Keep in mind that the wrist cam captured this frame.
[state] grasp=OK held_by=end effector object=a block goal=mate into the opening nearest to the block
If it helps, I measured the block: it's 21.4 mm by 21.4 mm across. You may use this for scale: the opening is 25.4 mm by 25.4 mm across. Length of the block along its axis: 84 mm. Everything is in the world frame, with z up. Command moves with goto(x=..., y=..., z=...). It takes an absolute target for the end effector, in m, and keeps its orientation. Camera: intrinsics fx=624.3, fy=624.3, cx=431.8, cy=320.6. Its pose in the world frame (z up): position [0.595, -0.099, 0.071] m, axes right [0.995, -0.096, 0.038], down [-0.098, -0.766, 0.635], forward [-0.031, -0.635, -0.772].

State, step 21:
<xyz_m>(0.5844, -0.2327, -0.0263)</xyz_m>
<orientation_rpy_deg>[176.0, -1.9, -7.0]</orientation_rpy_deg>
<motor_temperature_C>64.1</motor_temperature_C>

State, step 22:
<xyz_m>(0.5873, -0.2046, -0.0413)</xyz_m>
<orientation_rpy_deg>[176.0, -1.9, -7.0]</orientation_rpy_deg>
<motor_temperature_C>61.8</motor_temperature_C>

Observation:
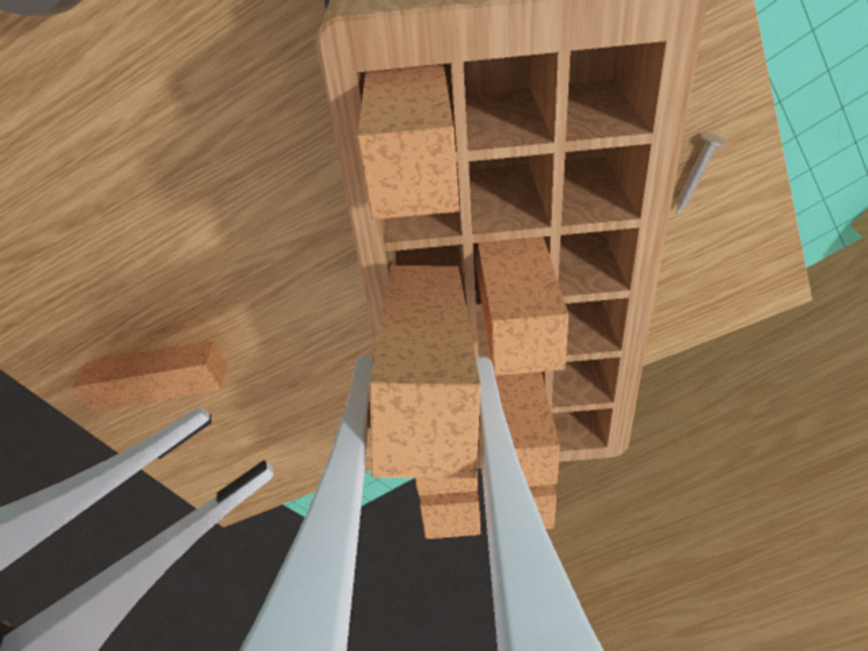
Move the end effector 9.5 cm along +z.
goto(x=0.5873, y=-0.2046, z=0.0537)
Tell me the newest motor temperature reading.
61.8 C
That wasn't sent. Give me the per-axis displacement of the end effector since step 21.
(0.0029, 0.0281, -0.0150)
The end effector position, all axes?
(0.5873, -0.2046, -0.0413)
